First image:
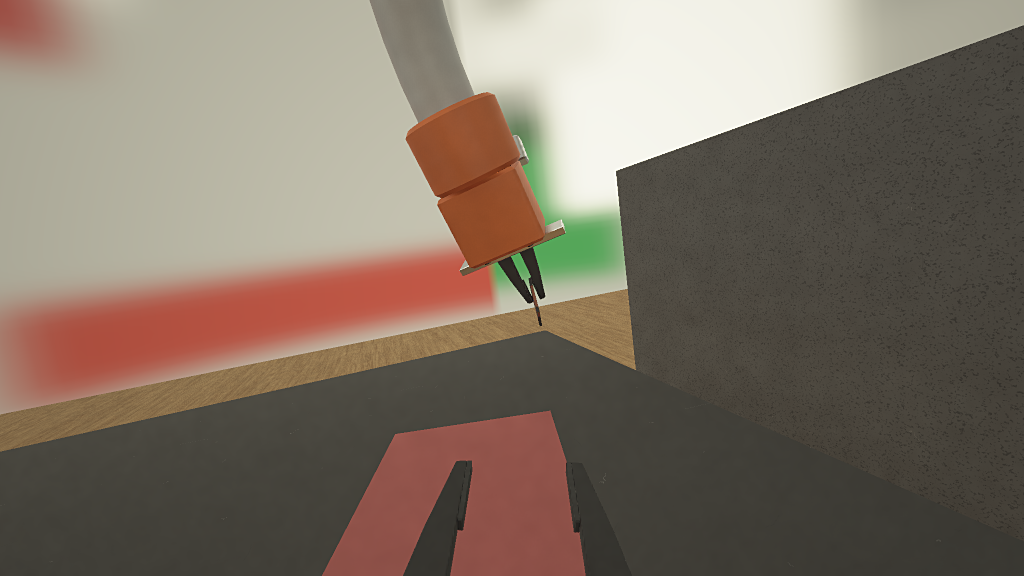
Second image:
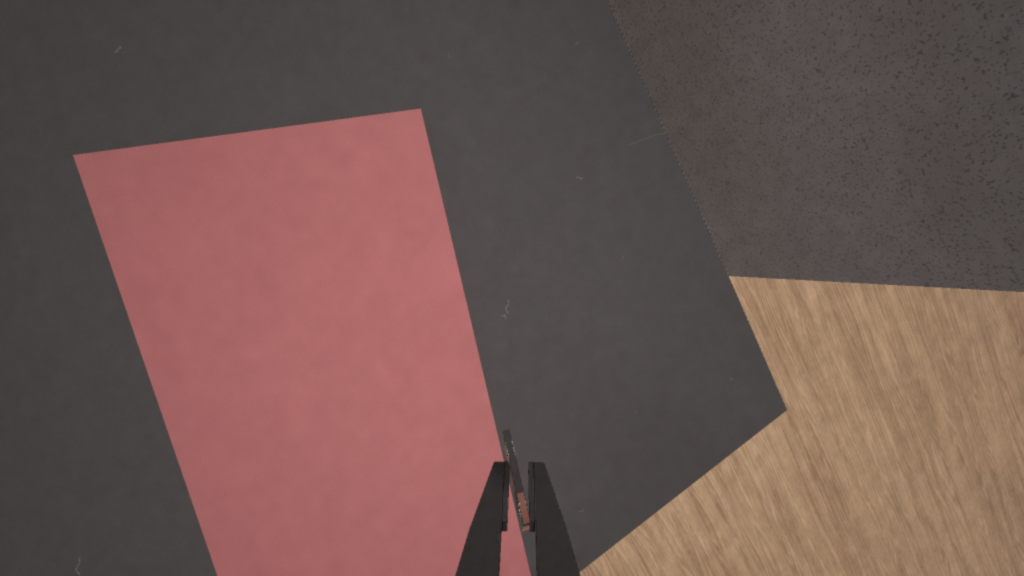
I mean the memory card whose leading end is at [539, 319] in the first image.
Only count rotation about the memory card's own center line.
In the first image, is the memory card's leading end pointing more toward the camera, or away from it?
Toward
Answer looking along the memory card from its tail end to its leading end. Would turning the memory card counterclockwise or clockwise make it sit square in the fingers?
Clockwise
